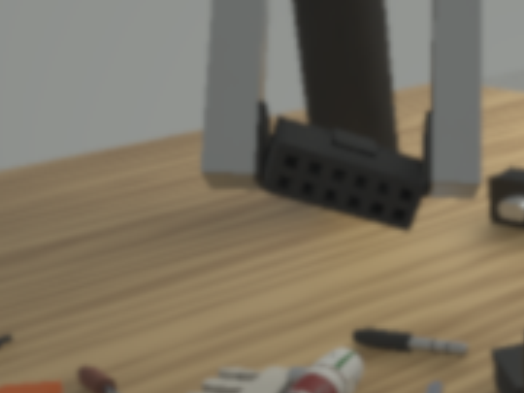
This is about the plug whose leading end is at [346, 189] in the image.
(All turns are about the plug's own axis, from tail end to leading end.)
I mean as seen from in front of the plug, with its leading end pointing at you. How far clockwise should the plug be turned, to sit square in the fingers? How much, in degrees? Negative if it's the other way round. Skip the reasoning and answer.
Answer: -17
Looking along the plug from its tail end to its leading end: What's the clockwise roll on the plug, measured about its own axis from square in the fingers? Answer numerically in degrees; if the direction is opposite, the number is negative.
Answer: -17
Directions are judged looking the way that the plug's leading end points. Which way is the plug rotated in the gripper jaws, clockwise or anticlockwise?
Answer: anticlockwise
